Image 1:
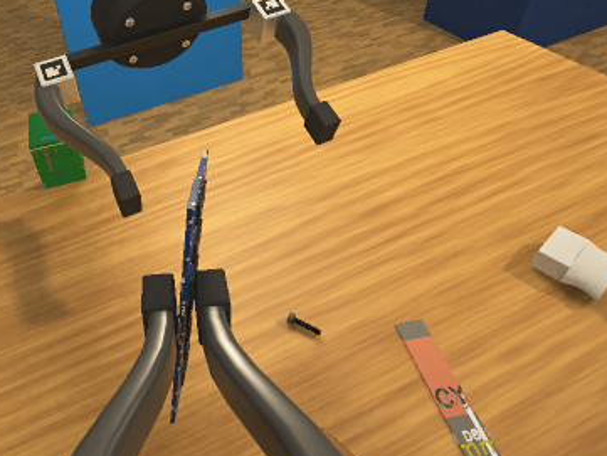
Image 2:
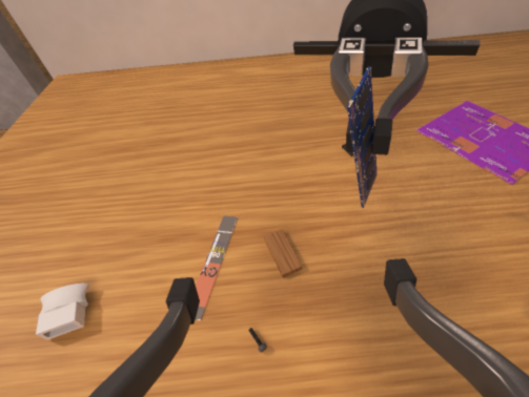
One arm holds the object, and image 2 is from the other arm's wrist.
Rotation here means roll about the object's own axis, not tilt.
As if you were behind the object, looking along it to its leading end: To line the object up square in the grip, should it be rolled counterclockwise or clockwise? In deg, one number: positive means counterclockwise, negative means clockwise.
7
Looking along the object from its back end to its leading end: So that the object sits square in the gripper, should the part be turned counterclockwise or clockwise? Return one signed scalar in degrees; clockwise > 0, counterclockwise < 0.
-7
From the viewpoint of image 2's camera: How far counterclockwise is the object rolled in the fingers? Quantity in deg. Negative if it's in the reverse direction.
7
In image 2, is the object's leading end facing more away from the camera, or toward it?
Toward
